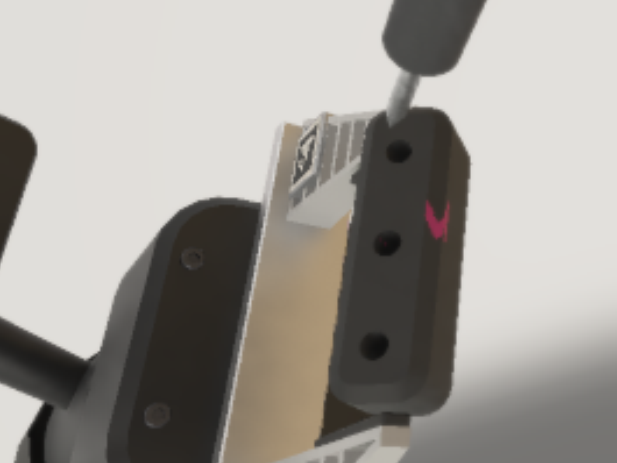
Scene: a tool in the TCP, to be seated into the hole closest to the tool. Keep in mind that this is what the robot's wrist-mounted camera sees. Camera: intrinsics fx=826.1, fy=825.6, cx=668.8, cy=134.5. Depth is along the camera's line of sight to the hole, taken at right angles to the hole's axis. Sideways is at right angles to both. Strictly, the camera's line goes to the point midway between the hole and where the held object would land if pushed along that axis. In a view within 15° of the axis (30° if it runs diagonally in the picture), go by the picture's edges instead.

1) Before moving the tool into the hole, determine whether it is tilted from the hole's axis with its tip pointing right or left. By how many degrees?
Left, 25°
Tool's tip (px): (390, 125)
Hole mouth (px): (399, 151)
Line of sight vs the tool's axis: 32°
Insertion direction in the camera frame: [0.01, 0.45, 0.89]
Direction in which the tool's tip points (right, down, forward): [-0.45, 0.49, 0.75]
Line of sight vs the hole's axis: 31°
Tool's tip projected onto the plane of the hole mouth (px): (405, 147)
